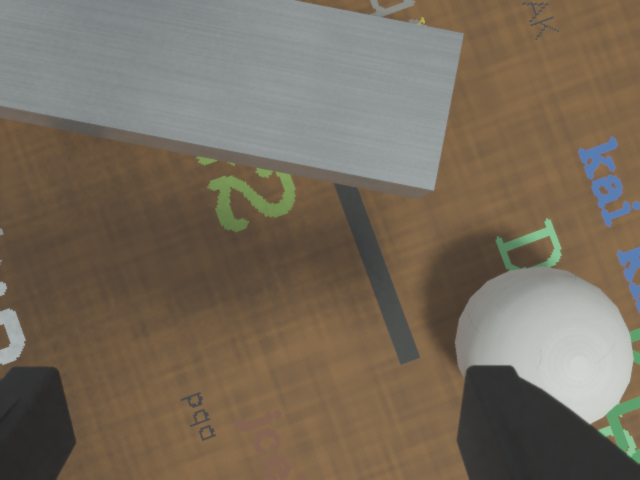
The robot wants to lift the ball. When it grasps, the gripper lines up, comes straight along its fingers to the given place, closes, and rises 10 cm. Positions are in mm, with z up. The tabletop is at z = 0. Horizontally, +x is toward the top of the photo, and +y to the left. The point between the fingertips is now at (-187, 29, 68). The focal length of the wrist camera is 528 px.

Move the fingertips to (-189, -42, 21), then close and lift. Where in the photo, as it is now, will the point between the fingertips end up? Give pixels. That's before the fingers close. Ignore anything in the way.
(535, 360)

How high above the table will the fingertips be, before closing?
21 mm

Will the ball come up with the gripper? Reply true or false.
true

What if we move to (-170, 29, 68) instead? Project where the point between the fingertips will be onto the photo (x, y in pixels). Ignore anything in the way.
(265, 312)

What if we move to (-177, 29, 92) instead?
(248, 383)

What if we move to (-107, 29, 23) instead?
(281, 71)

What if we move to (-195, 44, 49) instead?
(206, 416)

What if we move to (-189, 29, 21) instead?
(282, 361)

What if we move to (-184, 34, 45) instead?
(250, 362)
